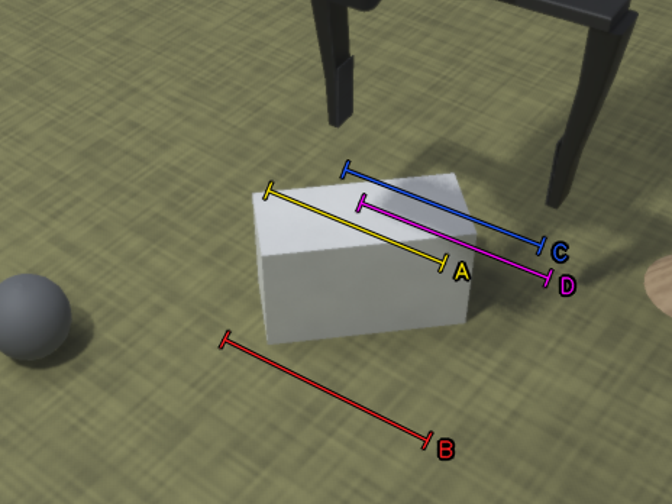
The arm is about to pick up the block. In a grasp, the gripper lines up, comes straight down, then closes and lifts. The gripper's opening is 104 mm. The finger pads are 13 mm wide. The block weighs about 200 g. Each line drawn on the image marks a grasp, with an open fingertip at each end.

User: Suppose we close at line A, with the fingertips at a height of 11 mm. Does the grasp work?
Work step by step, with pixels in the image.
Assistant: Open fingertips: (268, 190) and (443, 263)
Way in: a finger hits the block at (458, 183).
Answer: No
